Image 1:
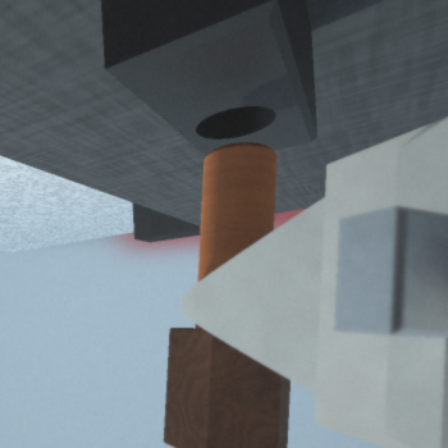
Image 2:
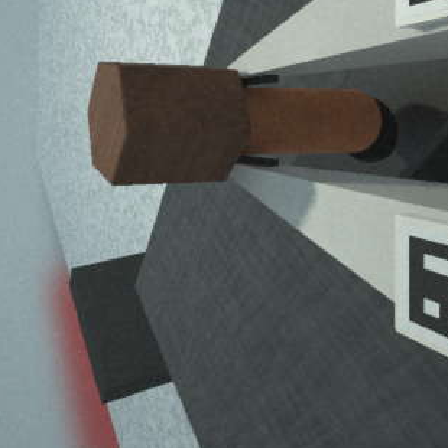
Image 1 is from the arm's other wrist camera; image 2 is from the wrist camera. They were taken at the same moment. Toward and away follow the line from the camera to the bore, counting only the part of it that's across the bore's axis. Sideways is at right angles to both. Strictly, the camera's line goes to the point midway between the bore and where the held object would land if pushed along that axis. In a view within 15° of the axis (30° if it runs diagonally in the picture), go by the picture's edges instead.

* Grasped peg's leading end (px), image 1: (240, 154)
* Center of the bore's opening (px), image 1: (234, 124)
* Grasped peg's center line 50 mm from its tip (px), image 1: (231, 320)
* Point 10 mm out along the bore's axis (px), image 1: (236, 155)
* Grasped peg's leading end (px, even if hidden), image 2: (355, 120)
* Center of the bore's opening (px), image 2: (364, 129)
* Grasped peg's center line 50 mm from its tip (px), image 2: (224, 120)
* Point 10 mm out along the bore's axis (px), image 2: (342, 132)
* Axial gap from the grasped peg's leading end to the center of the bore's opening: 12.7 mm
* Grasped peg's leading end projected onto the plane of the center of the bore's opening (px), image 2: (384, 116)
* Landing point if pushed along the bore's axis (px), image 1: (237, 111)
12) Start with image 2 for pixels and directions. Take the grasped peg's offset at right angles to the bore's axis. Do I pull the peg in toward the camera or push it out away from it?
Push it out away from the camera, 8.6 mm.
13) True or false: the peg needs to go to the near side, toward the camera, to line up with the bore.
False
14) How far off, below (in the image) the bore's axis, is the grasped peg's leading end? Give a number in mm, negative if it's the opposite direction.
-3.4
